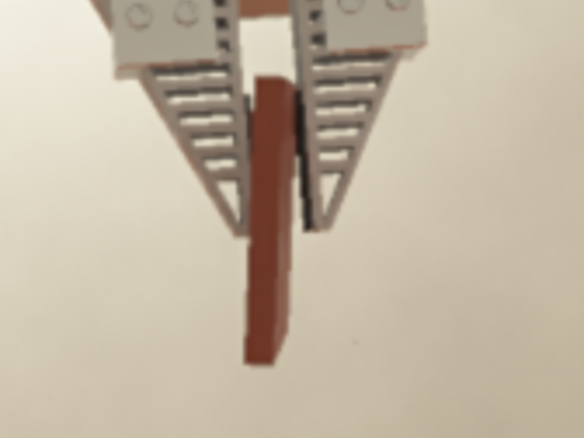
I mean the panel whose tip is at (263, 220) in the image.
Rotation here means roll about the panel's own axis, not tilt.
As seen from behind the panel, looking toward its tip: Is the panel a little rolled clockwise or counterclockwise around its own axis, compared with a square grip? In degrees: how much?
Counterclockwise, 7 degrees
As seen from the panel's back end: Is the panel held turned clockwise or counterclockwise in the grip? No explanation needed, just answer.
Counterclockwise
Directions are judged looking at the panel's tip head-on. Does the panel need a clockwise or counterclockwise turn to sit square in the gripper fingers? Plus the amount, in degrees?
Counterclockwise, 7 degrees
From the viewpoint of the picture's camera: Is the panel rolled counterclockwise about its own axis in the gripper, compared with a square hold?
No
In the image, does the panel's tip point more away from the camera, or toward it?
Toward
